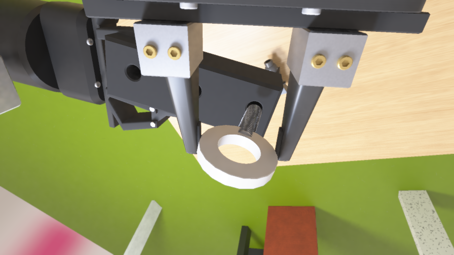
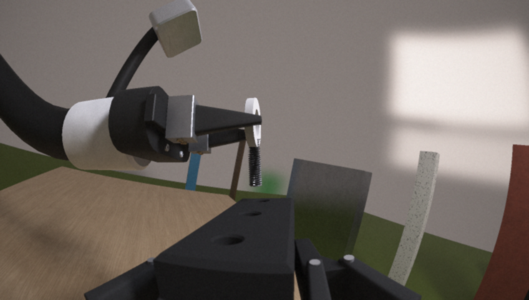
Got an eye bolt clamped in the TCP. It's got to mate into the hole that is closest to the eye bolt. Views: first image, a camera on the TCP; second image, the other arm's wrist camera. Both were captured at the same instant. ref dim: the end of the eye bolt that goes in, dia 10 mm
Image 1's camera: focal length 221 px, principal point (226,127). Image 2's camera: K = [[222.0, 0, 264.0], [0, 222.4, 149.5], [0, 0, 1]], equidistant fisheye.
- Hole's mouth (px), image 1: (254,109)
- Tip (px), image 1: (254,111)
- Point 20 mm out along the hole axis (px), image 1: (252,122)
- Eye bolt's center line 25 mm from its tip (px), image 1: (246,130)
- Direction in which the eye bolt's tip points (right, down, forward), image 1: [0.27, -0.47, 0.84]
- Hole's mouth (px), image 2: (261,200)
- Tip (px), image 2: (255,185)
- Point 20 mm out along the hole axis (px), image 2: (260,174)
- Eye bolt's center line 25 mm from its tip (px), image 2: (254,152)
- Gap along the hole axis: 12 mm
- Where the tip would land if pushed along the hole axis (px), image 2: (256,200)
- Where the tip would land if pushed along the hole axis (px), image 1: (255,103)
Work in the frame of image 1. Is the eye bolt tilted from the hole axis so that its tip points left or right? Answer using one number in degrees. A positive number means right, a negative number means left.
6
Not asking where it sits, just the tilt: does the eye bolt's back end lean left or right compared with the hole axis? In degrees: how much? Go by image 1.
Left, 6 degrees
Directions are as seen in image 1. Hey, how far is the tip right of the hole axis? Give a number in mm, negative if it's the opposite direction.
0
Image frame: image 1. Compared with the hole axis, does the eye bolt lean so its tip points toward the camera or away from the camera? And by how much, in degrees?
0 degrees
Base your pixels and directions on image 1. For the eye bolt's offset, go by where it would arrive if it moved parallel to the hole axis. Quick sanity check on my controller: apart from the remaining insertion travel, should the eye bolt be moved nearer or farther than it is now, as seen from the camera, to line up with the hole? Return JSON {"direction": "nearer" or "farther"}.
{"direction": "farther"}
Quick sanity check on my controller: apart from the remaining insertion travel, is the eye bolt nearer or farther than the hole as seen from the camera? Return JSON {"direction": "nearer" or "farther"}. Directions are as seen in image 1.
{"direction": "nearer"}
